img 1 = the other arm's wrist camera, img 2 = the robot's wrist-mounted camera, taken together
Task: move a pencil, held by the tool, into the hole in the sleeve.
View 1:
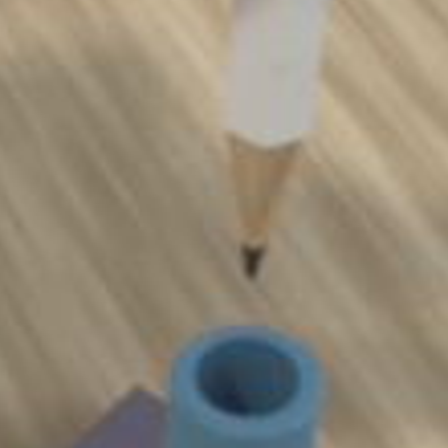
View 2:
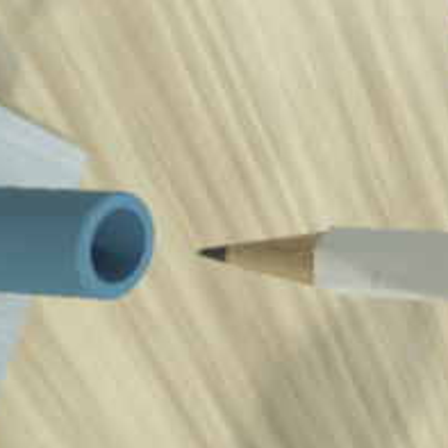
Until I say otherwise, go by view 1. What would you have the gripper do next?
Move the pencil 1 mm right. Then push it straight in.
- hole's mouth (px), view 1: (247,377)
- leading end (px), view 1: (250,276)
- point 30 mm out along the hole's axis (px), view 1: (272,154)
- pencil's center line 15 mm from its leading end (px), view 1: (263,160)
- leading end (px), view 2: (200,252)
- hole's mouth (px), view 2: (118,245)
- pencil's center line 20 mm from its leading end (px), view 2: (327,259)
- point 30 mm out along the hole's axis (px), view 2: (302,255)
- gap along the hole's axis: 14 mm
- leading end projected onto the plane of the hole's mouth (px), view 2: (114,247)
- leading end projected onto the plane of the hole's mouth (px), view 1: (239,377)
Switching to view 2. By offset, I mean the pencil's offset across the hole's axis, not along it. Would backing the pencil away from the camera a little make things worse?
No
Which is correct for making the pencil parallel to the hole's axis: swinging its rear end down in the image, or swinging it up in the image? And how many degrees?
0.1 degrees up
